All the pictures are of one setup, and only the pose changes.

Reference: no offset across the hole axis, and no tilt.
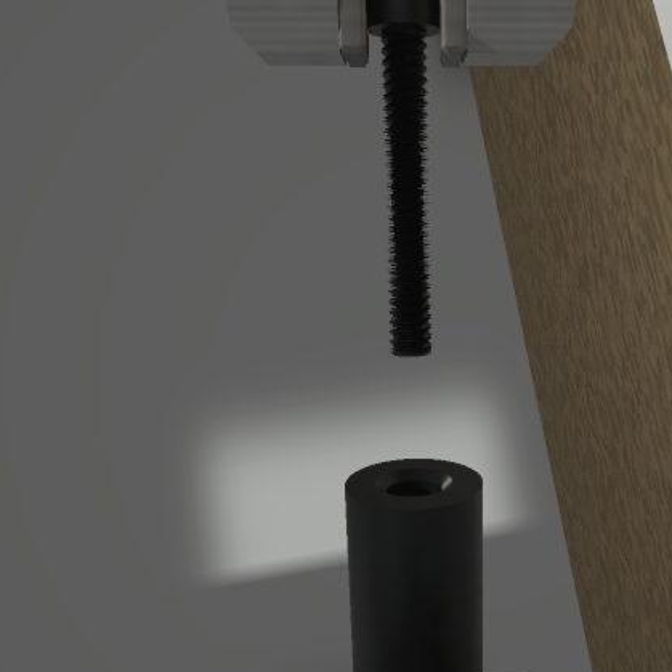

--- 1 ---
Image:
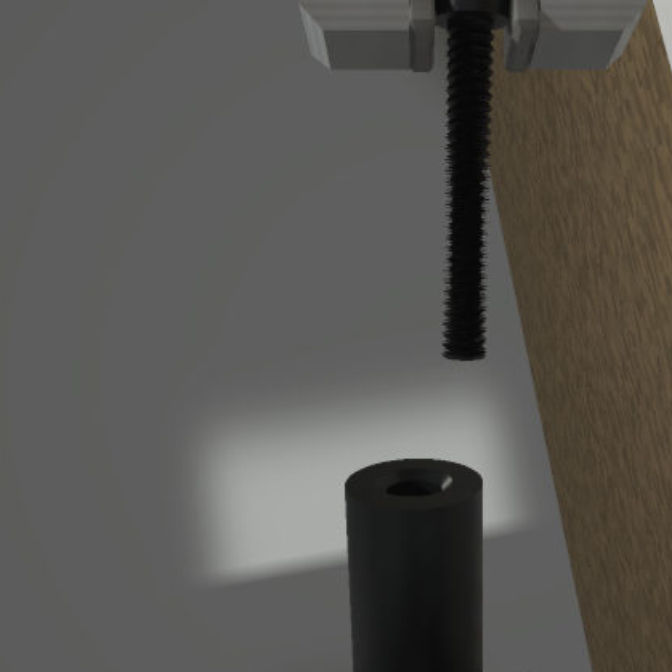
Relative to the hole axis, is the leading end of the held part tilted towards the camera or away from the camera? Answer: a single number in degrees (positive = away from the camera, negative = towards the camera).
-2
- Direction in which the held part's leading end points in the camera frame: [-0.02, 0.98, 0.19]

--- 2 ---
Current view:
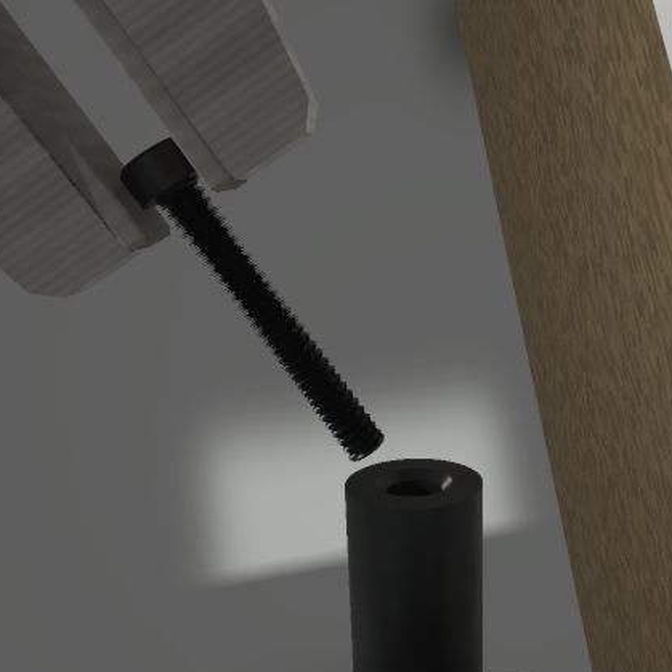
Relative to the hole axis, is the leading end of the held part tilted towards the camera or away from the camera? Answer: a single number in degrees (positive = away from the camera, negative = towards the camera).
+2
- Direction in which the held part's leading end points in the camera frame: [0.54, 0.80, 0.27]

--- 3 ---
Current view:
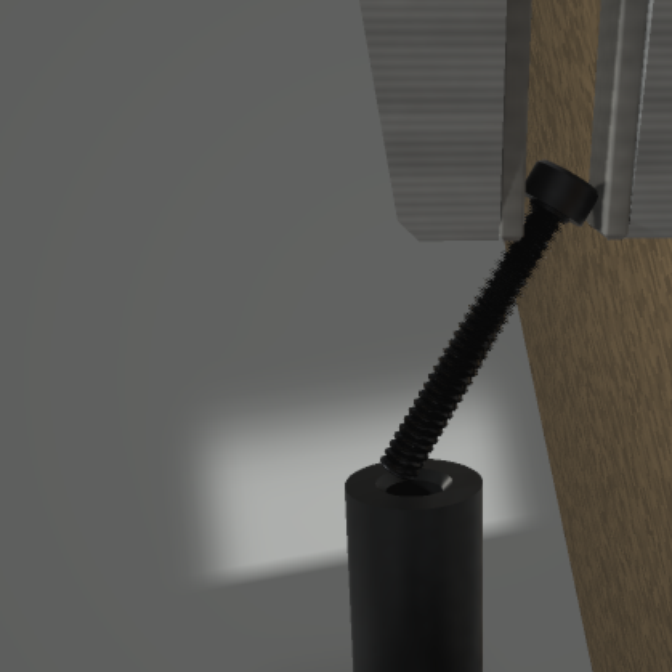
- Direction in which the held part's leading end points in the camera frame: [-0.50, 0.85, 0.19]

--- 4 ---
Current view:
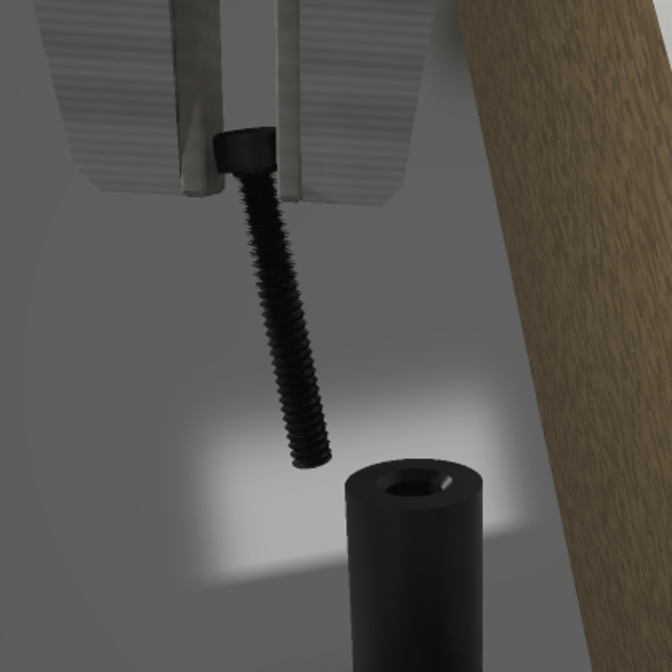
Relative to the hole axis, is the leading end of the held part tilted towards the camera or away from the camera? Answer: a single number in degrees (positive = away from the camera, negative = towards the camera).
+2
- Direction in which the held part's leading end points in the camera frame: [0.13, 0.95, 0.27]

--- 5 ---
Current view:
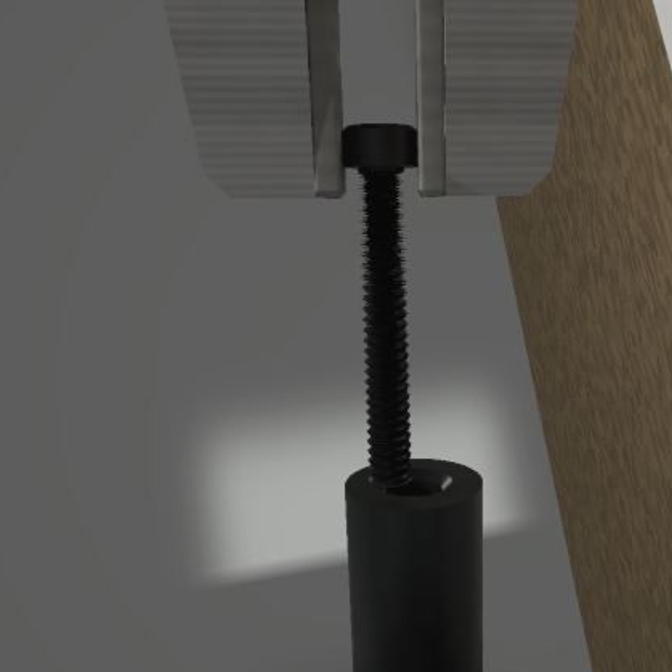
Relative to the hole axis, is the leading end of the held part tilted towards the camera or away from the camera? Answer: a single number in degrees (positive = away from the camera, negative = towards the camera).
0
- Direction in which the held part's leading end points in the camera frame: [0.01, 0.97, 0.23]

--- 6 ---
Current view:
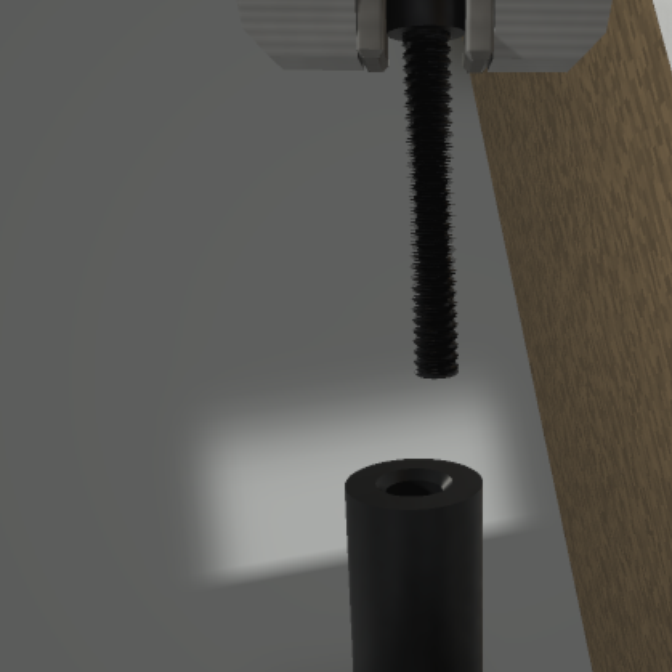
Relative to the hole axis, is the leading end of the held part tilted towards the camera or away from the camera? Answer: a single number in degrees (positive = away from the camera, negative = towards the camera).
0
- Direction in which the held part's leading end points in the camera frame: [0.03, 0.97, 0.23]

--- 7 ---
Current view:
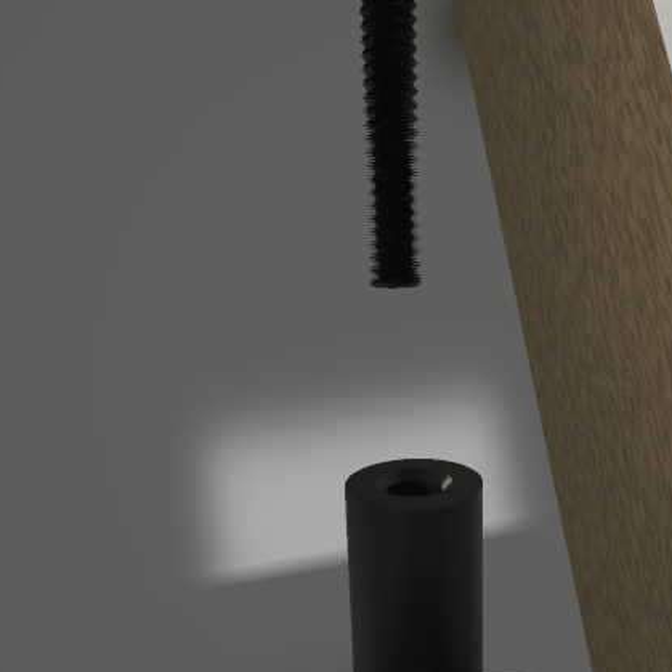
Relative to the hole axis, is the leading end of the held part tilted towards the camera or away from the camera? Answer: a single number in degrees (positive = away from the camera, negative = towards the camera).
0
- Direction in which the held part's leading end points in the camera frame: [0.01, 0.97, 0.23]
